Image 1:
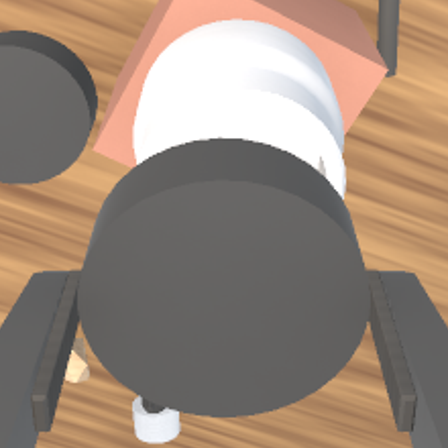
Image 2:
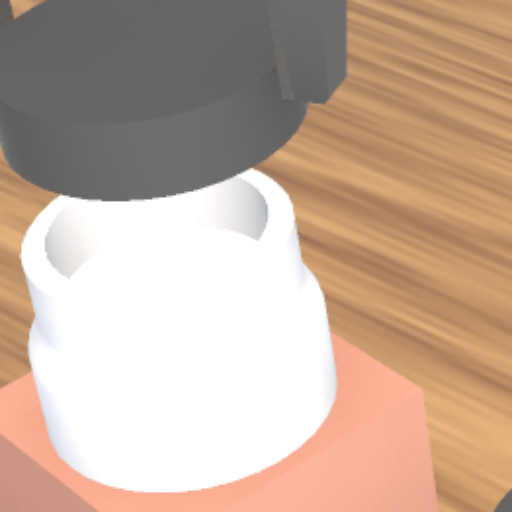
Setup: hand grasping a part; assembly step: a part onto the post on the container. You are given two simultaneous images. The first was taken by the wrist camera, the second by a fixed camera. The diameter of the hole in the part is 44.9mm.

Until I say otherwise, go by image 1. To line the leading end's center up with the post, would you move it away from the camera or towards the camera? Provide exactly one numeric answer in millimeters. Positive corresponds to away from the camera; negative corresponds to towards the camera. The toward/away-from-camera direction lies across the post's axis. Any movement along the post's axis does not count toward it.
-0.7

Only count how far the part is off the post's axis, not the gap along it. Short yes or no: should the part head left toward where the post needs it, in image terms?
No

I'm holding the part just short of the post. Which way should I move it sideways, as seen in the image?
Right.

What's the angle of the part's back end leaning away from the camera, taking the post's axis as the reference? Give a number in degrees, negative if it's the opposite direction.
0

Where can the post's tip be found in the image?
(240, 187)

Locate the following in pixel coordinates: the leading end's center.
(224, 254)

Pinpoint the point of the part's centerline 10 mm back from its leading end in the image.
(224, 292)

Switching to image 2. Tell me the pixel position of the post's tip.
(157, 226)

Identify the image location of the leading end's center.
(156, 118)

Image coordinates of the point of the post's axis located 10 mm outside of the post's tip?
(146, 174)

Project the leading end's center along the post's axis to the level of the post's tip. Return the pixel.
(178, 226)

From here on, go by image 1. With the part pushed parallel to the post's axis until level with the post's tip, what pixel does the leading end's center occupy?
(224, 190)
